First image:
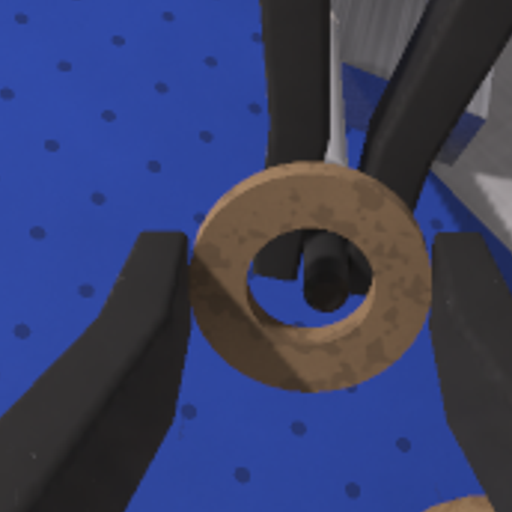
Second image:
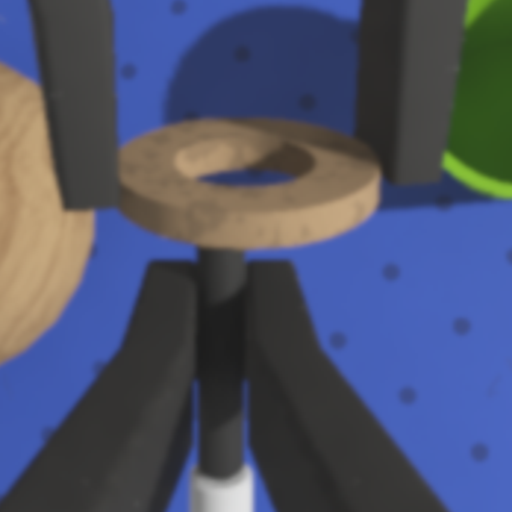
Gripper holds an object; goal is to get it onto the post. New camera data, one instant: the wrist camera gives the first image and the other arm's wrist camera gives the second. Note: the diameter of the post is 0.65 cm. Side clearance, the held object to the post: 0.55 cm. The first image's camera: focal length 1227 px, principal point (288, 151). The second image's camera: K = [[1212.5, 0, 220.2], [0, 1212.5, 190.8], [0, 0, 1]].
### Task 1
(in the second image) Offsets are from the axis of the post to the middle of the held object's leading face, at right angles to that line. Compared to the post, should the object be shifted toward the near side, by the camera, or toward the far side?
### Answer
Toward the far side, 3.5 mm.
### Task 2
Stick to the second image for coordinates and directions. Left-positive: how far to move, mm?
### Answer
3.1 mm
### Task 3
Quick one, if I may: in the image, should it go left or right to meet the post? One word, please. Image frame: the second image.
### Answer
left
